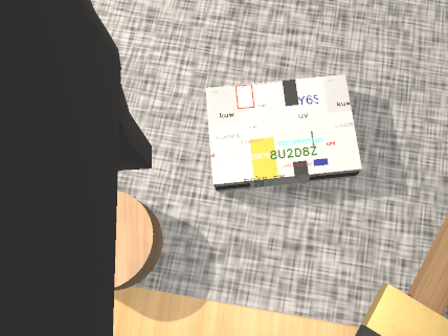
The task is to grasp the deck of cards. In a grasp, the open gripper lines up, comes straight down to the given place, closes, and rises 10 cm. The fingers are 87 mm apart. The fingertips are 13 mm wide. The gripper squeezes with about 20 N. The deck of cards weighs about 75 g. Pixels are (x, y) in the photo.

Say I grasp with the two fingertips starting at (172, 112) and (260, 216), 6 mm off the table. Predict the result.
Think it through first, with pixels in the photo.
Way in: clear.
The fingers overlap it by 12 mm from their tips.
They meet a corner or a slope.
That's too steep for friction to hold.
Answer: It slips out as the fingers close.
